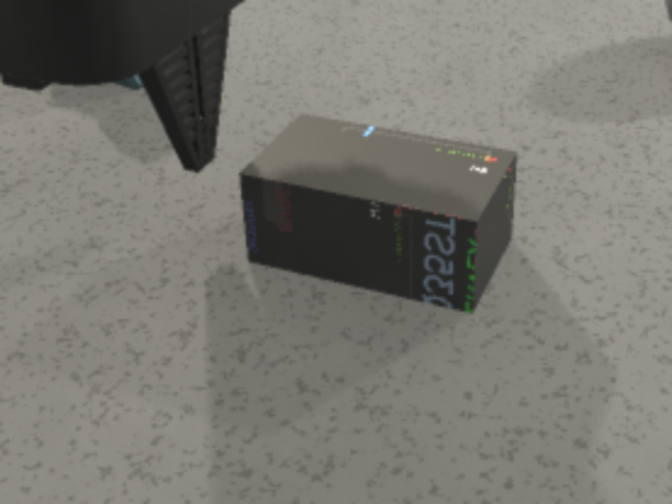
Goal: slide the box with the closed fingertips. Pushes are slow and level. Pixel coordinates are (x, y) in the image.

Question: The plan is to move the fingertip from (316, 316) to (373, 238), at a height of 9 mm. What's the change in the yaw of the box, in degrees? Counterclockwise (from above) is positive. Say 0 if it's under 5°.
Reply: 0
